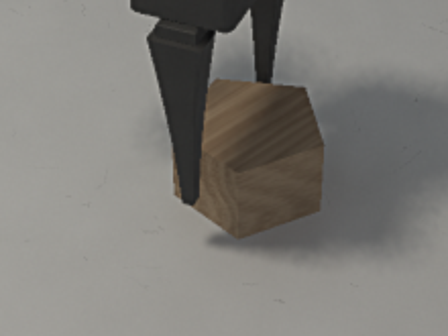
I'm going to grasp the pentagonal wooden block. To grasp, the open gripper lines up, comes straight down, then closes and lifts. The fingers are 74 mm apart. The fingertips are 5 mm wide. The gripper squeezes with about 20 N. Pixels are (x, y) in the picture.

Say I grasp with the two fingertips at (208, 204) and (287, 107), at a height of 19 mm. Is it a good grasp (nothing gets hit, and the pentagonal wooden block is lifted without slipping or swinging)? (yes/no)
yes
